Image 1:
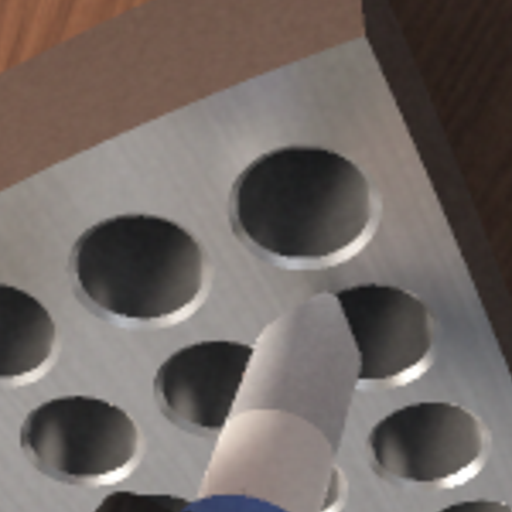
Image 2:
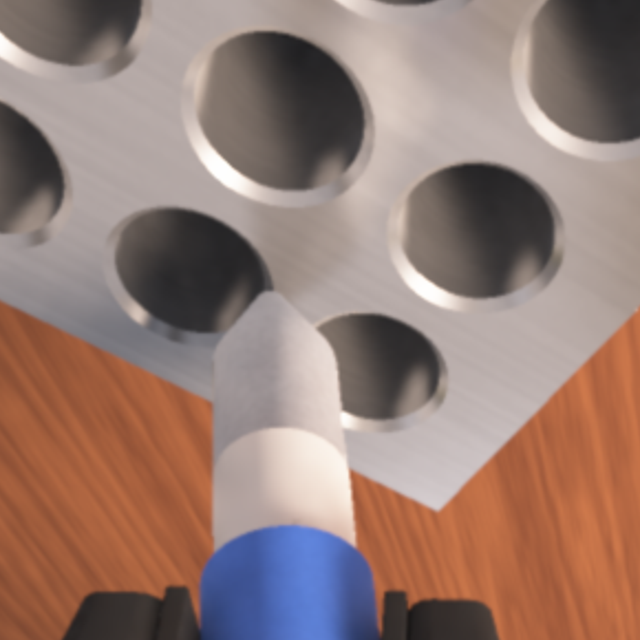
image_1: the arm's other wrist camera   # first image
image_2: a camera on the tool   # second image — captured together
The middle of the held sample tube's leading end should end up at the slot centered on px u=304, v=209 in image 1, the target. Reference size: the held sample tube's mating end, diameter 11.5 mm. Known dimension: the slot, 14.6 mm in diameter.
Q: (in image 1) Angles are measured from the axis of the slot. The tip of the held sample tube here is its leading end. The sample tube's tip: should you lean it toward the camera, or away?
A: toward
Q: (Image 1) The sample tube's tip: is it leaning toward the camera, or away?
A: away
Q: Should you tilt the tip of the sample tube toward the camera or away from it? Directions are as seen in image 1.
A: toward
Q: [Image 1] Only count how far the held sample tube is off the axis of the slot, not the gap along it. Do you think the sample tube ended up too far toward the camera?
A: No
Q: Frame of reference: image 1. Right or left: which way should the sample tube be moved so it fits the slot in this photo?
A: left
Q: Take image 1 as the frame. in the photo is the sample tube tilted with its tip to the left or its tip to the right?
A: right
